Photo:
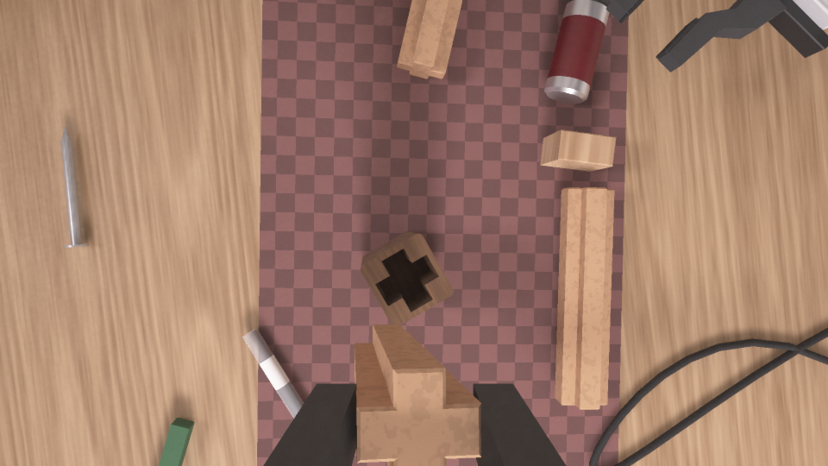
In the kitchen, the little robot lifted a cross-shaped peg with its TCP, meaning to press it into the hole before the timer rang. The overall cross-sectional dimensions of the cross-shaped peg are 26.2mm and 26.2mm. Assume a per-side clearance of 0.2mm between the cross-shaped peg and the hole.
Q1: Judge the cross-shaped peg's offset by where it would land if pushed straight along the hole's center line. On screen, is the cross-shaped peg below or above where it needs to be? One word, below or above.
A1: below
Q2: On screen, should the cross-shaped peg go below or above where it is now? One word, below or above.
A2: above
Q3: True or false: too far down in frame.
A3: True
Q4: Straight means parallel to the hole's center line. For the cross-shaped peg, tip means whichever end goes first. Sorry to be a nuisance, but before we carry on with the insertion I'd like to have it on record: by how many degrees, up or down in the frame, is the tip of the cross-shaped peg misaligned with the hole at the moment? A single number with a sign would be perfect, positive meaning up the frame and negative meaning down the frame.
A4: -6°
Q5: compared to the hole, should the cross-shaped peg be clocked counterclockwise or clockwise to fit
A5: counterclockwise
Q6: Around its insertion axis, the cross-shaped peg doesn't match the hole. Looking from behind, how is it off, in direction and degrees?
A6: Clockwise by 30°
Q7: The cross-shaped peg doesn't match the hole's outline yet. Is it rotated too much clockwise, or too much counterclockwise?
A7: It's rotated too much clockwise.
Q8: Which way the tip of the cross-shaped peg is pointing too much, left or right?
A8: It points too much to the left.
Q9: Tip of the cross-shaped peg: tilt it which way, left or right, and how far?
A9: 2° to the right
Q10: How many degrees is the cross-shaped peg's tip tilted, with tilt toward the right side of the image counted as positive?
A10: -2°
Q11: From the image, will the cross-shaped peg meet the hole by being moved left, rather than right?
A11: No
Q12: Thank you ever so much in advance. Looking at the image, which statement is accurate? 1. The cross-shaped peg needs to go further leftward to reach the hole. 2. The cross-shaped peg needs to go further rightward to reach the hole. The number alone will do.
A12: 2
